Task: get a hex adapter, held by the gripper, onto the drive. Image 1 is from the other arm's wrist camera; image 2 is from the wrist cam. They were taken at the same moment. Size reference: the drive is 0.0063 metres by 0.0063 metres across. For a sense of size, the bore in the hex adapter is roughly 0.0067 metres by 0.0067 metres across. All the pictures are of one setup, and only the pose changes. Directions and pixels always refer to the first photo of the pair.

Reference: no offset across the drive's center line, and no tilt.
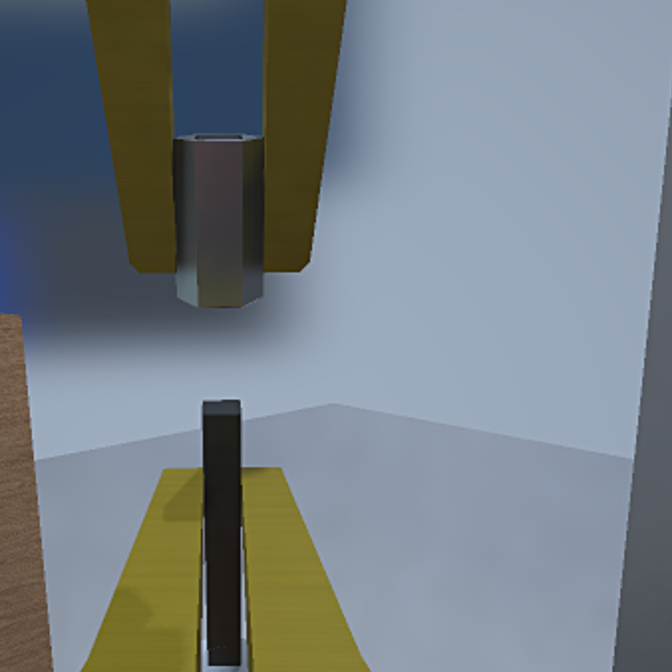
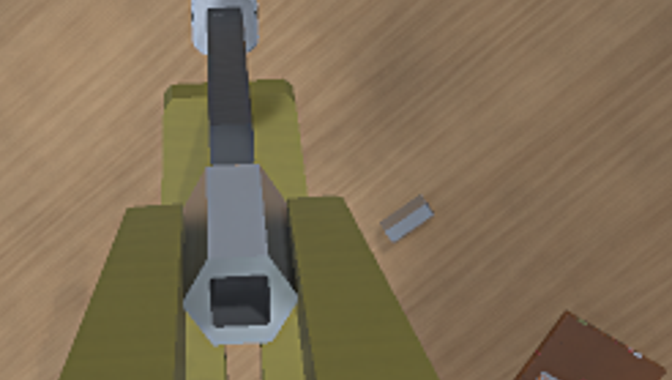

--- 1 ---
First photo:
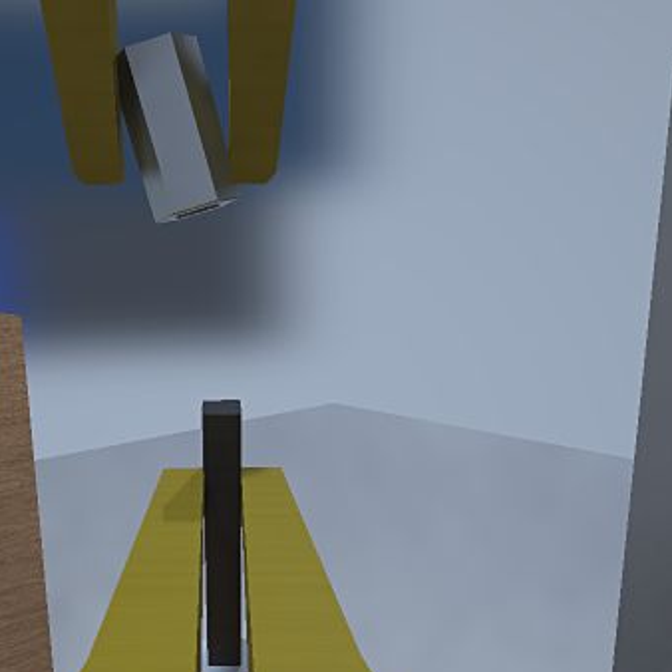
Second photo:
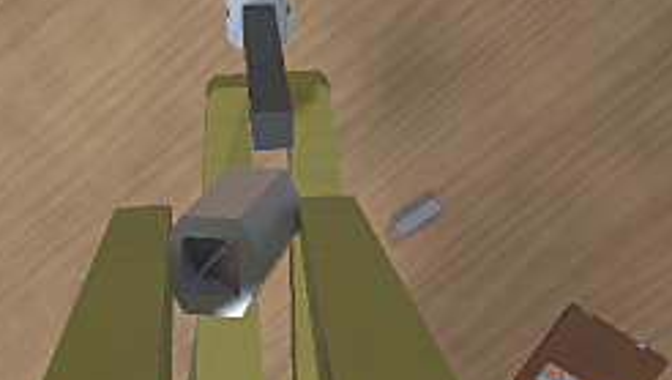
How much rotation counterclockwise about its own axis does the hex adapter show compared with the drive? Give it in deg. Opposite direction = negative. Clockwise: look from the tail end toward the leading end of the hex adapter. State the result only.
0
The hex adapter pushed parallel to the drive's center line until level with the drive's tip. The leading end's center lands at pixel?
(202, 400)

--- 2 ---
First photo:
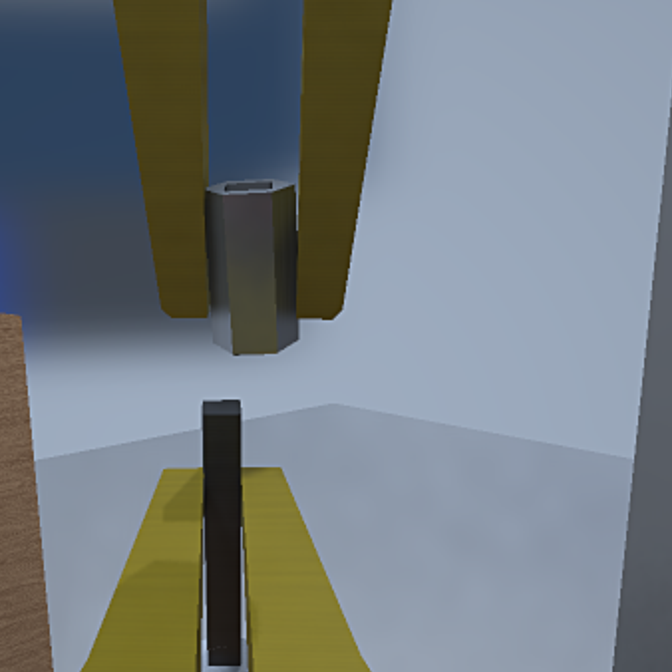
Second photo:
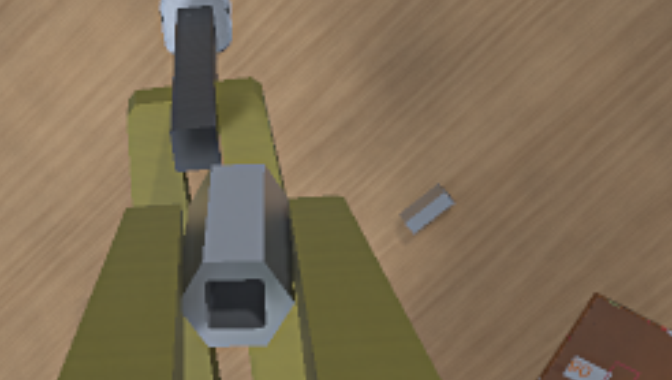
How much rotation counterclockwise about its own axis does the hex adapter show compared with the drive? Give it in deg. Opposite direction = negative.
-4
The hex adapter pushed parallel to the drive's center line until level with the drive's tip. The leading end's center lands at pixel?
(255, 413)
